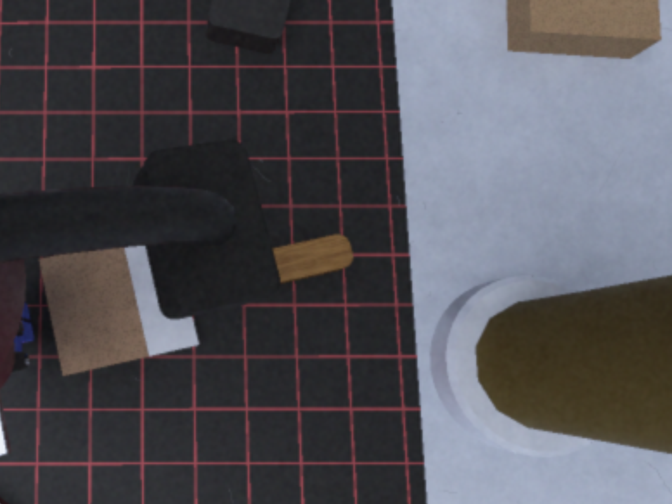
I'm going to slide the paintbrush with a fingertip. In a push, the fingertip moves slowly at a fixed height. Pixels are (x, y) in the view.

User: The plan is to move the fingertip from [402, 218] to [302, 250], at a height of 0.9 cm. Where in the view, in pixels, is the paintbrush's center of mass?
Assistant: [166, 291]

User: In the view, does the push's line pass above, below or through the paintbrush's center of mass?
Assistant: Through it

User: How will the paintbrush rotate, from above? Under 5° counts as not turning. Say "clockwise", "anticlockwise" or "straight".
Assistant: straight
